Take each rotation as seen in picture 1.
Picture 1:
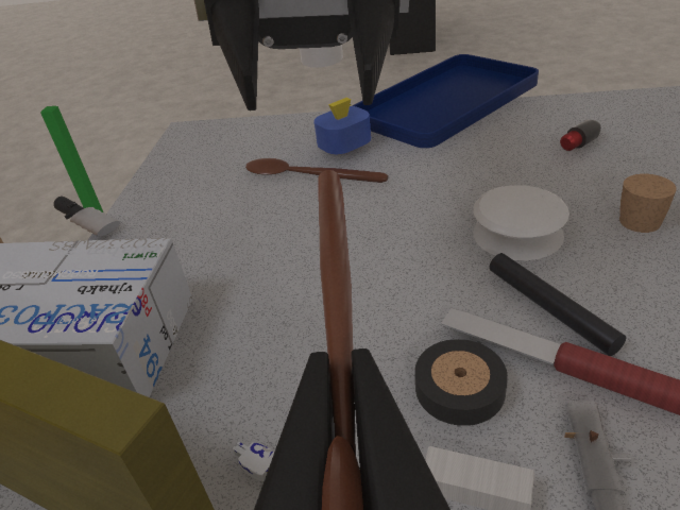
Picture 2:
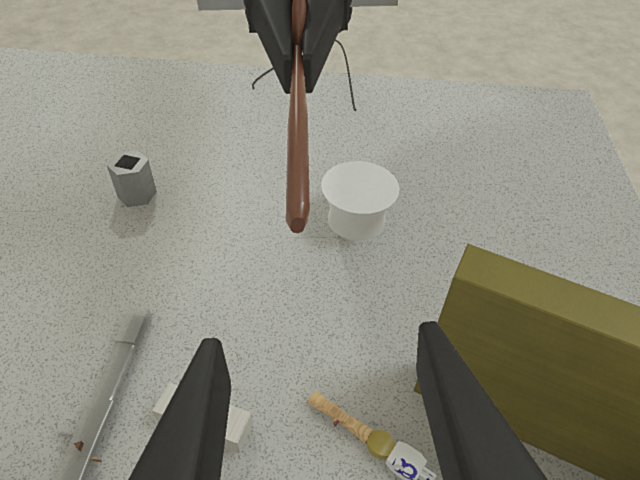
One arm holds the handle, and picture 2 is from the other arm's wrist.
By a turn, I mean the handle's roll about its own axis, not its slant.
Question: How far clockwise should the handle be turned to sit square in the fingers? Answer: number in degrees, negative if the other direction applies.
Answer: +9
